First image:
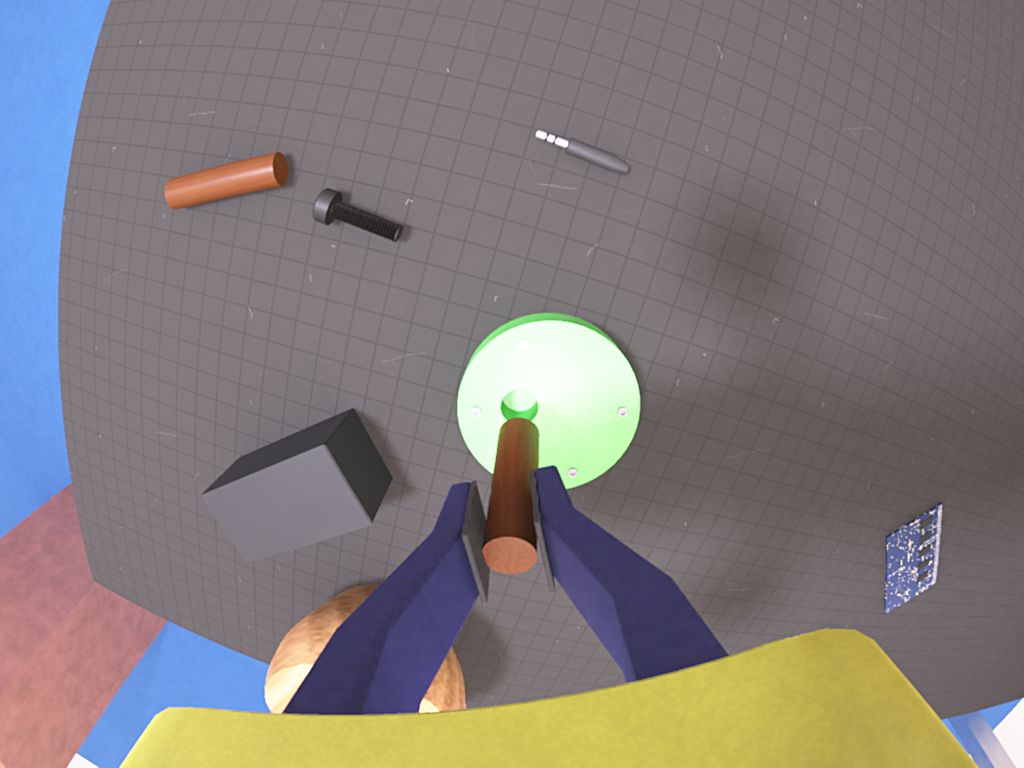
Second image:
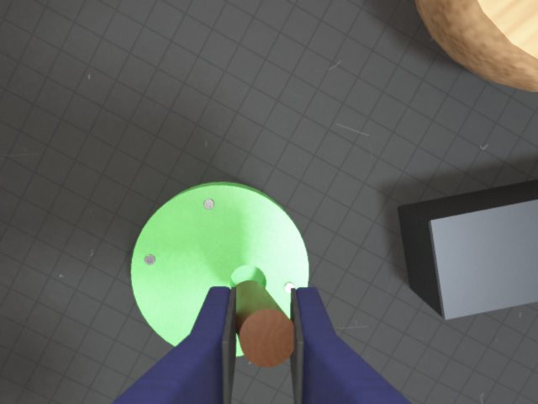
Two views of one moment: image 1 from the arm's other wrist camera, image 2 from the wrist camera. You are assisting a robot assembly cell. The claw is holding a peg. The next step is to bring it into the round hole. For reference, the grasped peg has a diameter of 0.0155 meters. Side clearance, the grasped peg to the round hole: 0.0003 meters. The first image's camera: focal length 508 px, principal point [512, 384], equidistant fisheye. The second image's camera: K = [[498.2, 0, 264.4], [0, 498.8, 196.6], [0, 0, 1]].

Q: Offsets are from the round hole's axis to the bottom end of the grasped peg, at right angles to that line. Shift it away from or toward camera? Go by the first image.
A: Toward
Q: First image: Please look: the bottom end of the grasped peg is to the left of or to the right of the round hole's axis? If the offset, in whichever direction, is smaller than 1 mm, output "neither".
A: neither
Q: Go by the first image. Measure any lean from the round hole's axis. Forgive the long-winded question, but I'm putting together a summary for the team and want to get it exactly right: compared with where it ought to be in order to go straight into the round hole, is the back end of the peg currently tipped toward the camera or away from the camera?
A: Away
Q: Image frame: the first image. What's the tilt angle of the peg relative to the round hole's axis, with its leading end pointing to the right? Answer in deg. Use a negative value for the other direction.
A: 2
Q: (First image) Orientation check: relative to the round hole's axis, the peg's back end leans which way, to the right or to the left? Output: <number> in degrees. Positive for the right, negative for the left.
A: -2
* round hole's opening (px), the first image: [519, 407]
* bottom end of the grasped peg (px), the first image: [519, 434]
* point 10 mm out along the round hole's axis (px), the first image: [519, 416]
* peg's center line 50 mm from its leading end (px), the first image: [511, 529]
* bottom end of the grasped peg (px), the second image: [249, 300]
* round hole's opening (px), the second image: [248, 282]
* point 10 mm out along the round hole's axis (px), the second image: [248, 289]
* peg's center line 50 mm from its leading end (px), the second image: [263, 329]
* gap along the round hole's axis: 26.0 mm
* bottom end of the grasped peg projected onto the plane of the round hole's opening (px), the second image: [248, 281]
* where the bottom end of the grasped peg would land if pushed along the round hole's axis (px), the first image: [519, 409]
